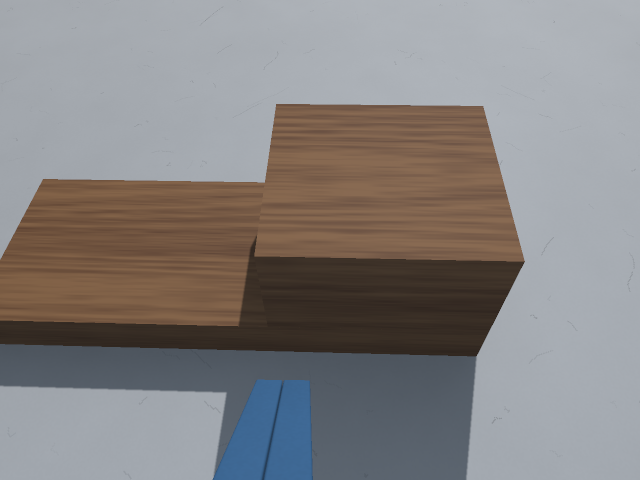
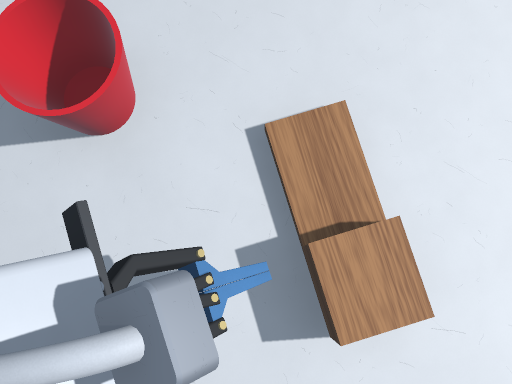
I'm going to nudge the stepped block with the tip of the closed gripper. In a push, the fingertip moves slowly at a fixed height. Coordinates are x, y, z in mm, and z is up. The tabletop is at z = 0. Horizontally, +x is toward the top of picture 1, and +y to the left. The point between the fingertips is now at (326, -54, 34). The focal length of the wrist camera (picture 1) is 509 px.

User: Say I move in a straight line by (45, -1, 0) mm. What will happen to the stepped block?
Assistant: It slides along with almost no turn.

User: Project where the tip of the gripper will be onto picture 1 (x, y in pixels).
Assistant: (295, 252)
